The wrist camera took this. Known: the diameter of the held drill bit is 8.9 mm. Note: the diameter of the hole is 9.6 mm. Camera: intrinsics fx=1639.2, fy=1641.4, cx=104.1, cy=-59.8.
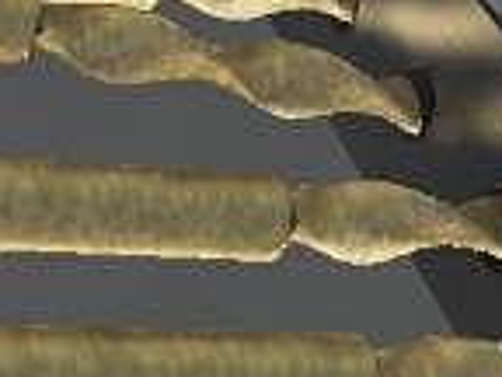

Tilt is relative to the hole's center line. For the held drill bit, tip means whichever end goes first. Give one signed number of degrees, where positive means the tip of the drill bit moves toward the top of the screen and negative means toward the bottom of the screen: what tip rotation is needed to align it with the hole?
6
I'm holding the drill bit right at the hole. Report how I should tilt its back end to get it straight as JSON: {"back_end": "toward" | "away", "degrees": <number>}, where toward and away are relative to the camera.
{"back_end": "away", "degrees": 3}
